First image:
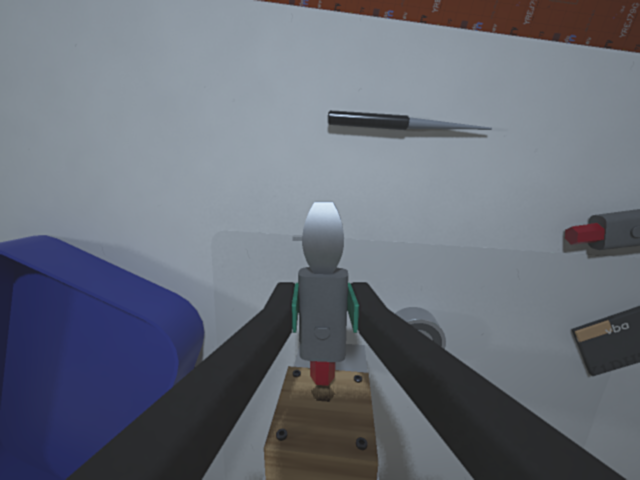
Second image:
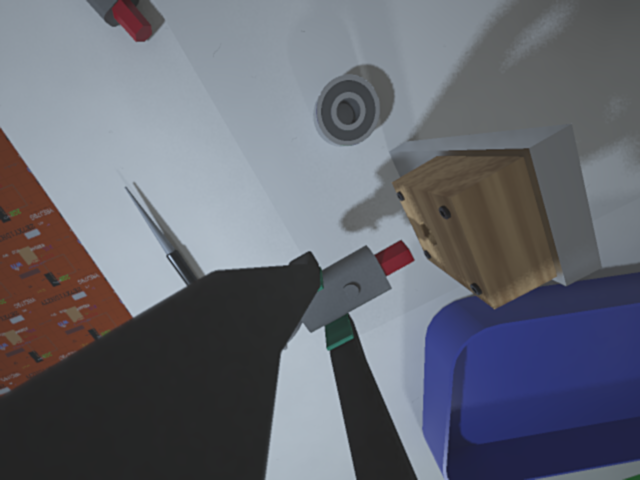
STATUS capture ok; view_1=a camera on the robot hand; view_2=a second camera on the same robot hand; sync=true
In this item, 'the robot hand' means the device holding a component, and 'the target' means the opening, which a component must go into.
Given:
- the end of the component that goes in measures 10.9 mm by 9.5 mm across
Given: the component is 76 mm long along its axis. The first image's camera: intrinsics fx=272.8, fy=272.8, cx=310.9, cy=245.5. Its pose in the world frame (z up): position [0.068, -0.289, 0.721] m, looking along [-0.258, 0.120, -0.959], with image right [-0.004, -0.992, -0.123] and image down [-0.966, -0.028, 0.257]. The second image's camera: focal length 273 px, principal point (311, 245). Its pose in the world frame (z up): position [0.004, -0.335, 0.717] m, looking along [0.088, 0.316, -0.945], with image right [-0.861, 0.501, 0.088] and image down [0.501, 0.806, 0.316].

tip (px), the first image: (322, 377)
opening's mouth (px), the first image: (323, 392)
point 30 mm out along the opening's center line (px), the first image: (323, 333)
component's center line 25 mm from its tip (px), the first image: (322, 326)
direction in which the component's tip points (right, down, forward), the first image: [0.00, 0.97, 0.26]
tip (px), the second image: (407, 250)
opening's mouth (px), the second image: (427, 234)
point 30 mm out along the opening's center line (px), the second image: (360, 271)
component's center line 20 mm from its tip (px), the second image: (361, 276)
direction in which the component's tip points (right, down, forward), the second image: [0.86, -0.50, -0.09]
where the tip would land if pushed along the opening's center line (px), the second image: (432, 236)
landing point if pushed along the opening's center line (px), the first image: (322, 397)

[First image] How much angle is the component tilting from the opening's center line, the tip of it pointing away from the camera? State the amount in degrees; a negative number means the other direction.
0.0

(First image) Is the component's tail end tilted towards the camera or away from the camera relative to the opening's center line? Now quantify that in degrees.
0.0 degrees

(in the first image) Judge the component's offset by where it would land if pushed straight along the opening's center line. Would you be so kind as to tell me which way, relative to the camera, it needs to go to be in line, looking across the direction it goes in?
Away from the camera

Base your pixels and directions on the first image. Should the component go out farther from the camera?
Yes

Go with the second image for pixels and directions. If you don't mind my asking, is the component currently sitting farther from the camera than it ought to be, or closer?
closer

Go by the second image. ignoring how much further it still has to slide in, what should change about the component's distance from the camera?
make it farther

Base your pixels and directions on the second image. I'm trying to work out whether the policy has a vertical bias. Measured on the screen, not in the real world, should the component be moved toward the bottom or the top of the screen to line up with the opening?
Top

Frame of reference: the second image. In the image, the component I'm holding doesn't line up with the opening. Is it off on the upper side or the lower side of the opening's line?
lower
